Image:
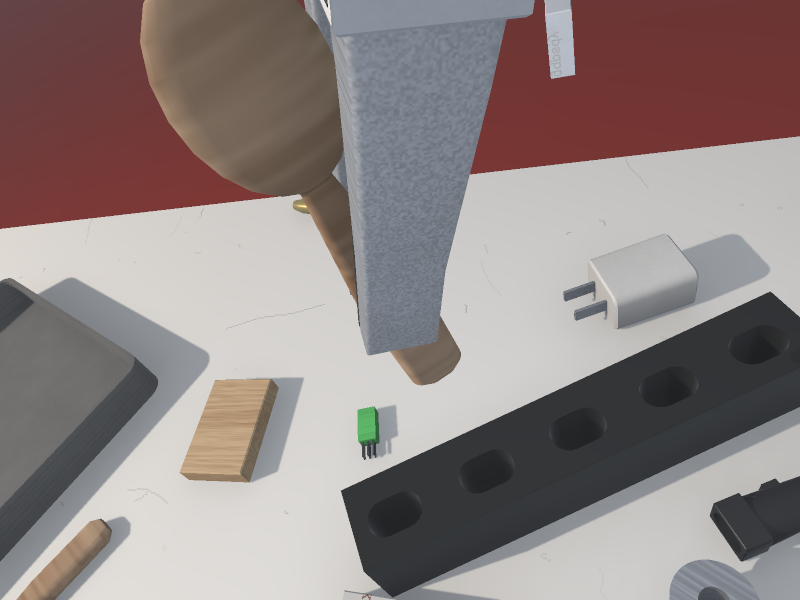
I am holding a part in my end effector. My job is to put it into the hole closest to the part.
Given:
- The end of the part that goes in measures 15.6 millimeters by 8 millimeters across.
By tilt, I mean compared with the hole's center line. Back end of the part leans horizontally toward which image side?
Left
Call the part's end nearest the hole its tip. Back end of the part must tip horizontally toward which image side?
Right
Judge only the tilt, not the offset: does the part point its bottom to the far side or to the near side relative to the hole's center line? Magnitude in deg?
far side, 1°
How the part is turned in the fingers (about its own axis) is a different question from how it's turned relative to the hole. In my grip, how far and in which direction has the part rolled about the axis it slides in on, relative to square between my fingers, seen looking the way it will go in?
11° counterclockwise
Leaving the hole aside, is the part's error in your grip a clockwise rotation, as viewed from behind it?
No
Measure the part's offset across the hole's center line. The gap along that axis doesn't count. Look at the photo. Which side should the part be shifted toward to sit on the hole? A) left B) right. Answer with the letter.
B
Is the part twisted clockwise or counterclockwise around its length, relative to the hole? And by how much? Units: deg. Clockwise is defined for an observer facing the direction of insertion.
counterclockwise, 7°
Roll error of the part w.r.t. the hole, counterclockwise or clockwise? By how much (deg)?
counterclockwise, 7°
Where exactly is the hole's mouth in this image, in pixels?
[486, 471]
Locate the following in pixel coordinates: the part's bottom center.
[439, 371]
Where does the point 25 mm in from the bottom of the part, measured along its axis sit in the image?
[408, 323]
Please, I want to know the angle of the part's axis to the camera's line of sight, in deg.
34°
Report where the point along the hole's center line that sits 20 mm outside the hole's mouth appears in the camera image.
[476, 446]
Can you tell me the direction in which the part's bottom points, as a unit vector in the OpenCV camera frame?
[0.36, 0.56, 0.74]
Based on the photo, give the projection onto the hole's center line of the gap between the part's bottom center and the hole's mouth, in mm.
69 mm
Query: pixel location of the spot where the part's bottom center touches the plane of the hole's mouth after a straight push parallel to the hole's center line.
[481, 473]
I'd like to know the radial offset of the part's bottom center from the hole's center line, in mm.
2 mm
